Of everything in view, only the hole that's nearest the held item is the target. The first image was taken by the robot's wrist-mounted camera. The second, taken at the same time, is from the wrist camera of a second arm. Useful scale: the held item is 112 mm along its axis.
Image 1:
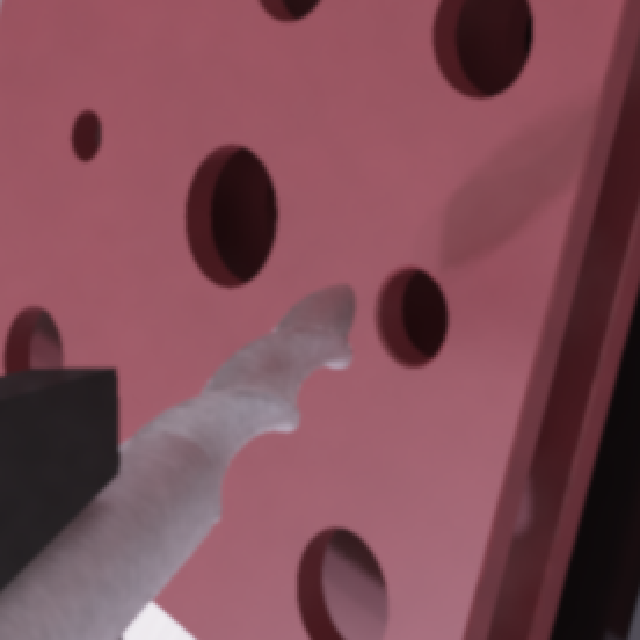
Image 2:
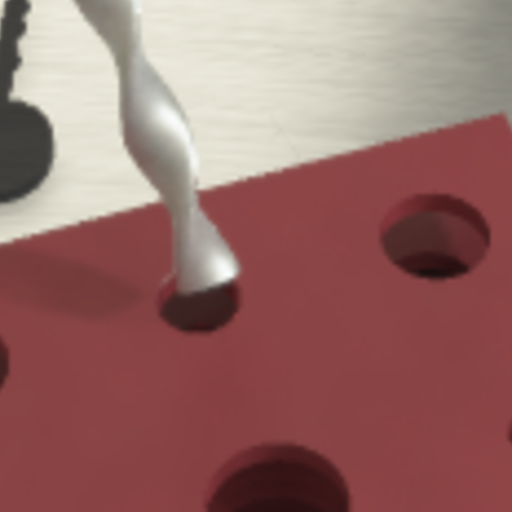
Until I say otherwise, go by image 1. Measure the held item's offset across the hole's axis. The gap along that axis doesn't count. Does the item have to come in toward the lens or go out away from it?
in
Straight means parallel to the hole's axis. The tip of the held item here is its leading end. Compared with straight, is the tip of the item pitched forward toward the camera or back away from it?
The tip is pitched back away from the camera.
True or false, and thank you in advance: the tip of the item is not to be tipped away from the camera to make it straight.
True
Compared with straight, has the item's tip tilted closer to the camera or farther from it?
Farther from the camera.
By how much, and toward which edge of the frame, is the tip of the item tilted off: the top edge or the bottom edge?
10° toward the top edge
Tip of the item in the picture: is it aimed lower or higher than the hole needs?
higher
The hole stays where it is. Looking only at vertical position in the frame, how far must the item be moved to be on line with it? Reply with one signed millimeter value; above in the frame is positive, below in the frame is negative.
-1 mm
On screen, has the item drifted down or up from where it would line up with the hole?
Up
